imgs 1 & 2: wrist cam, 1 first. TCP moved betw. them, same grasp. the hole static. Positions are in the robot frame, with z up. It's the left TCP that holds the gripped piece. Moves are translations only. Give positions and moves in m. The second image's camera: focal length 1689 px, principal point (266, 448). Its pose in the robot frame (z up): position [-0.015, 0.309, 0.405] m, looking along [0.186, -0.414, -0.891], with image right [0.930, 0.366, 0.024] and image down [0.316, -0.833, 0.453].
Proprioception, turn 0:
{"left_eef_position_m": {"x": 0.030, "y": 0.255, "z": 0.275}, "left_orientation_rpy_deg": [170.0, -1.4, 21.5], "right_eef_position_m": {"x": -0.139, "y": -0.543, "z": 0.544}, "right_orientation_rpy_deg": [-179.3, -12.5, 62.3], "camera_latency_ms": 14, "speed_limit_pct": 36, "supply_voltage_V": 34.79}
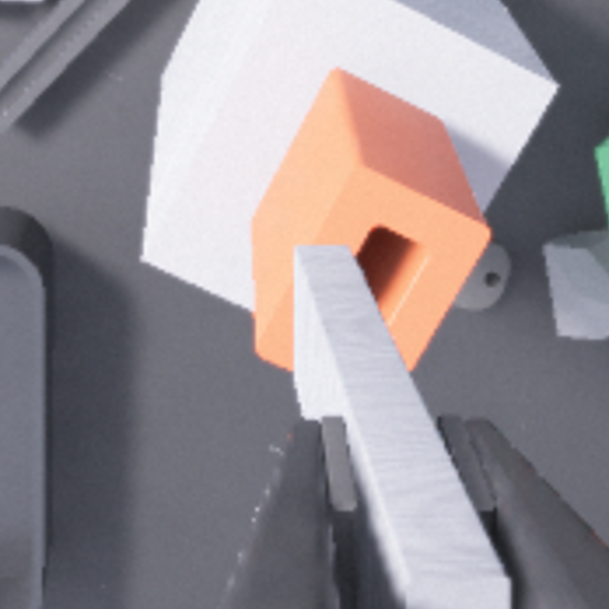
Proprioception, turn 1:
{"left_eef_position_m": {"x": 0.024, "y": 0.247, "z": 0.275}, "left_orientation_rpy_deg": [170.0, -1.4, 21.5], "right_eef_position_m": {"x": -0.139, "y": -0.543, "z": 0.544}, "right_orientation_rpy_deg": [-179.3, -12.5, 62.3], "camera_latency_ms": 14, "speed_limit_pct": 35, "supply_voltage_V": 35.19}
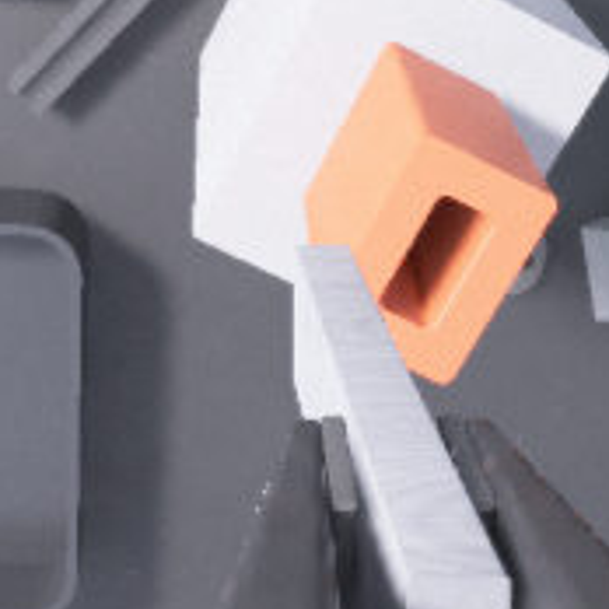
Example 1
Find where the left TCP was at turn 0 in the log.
{"x": 0.030, "y": 0.255, "z": 0.275}
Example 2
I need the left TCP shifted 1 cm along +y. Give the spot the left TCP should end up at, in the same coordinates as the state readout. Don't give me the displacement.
{"x": 0.024, "y": 0.257, "z": 0.275}
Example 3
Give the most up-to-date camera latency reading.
14 ms
